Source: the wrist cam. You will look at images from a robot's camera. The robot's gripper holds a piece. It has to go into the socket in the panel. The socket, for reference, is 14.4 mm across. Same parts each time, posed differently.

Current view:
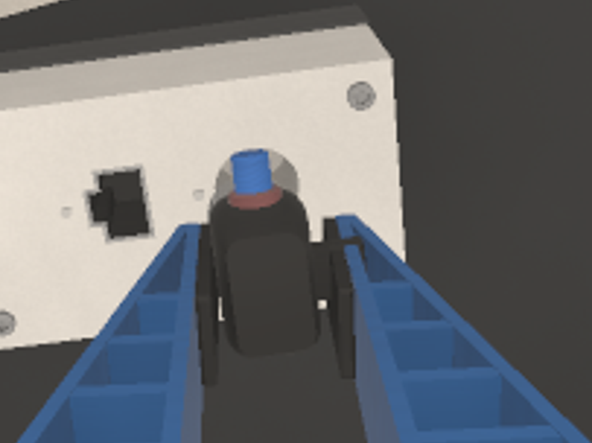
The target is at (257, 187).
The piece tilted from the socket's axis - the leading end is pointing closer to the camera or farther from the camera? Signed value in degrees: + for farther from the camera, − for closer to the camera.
12
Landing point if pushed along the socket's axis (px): (245, 186)
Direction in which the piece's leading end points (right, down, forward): [-0.02, -0.15, 0.99]
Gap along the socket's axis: 11.4 mm

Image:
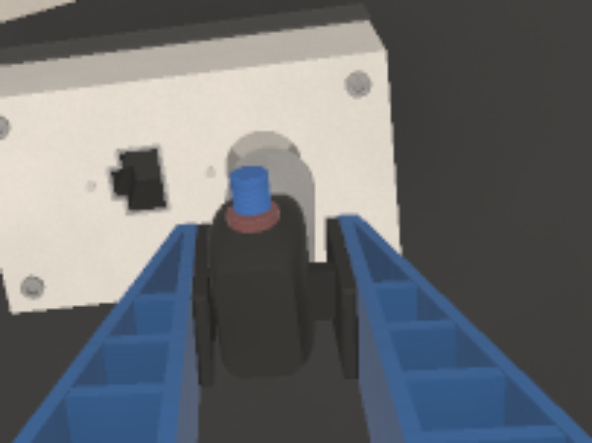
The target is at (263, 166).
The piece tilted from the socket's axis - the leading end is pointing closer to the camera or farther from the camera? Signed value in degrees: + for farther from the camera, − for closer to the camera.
0
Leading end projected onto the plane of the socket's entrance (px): (265, 125)
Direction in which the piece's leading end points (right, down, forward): [0.09, -0.36, 0.93]
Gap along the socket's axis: 27.8 mm

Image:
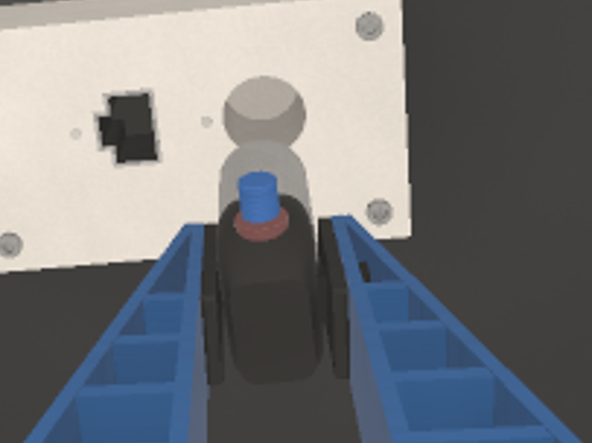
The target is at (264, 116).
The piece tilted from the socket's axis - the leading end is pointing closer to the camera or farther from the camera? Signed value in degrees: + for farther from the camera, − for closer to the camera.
-5
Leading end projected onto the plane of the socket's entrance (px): (259, 140)
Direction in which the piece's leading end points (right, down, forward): [0.02, -0.41, 0.91]
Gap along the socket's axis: 17.4 mm

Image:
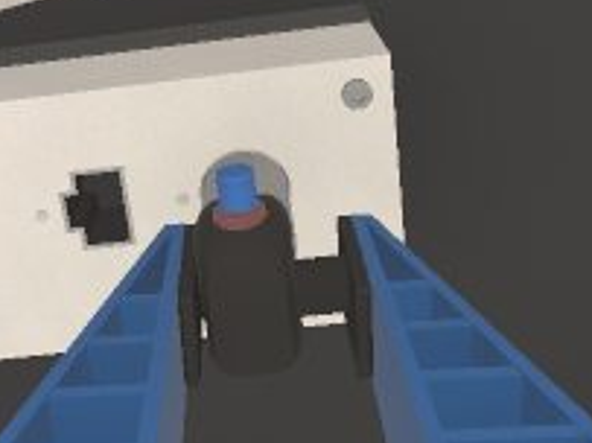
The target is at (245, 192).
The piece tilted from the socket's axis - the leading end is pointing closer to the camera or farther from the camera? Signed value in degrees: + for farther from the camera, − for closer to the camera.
0
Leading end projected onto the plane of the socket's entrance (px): (245, 190)
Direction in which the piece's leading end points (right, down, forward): [0.02, -0.33, 0.95]
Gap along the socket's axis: 0.2 mm

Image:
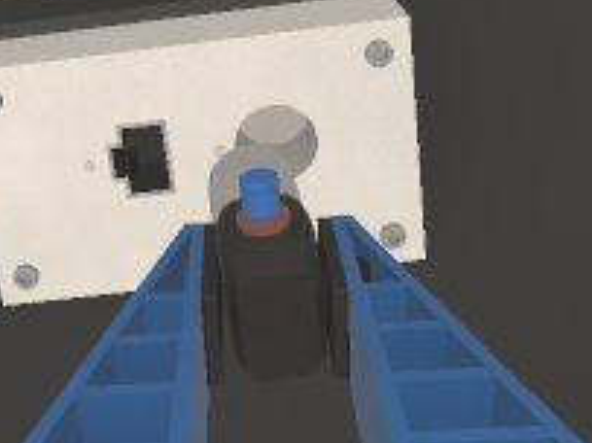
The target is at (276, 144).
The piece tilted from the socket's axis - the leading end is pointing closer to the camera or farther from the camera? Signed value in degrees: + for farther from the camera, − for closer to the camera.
-4
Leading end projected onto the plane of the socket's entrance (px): (248, 146)
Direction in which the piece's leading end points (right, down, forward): [-0.05, -0.38, 0.93]
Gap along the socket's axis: 16.8 mm

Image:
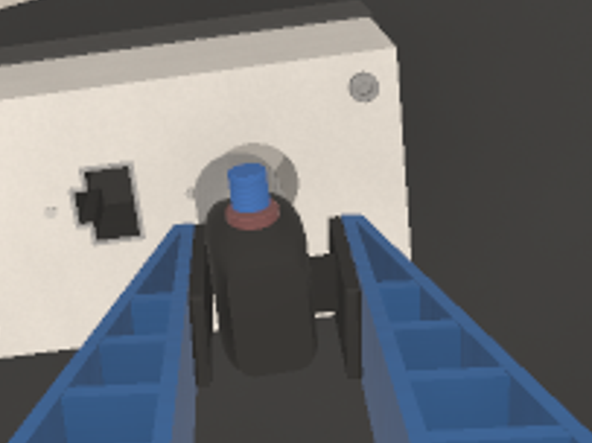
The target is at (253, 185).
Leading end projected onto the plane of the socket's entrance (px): (236, 186)
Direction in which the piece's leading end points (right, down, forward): [-0.07, -0.32, 0.94]
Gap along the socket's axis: 2.3 mm

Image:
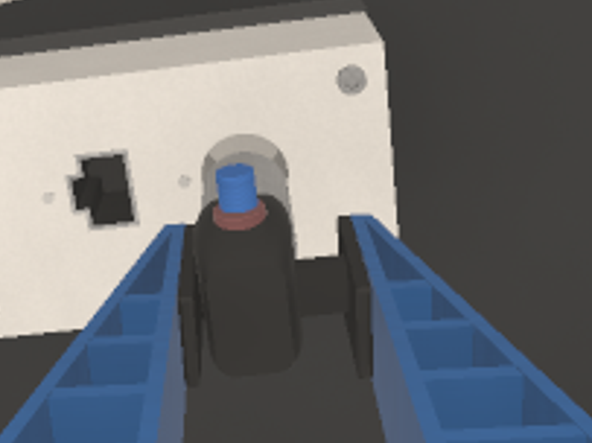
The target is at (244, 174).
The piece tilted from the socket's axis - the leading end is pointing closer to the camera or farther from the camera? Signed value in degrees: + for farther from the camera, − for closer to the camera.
0
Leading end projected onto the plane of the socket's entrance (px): (244, 174)
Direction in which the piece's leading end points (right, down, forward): [0.02, -0.33, 0.95]
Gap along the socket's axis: 6.9 mm
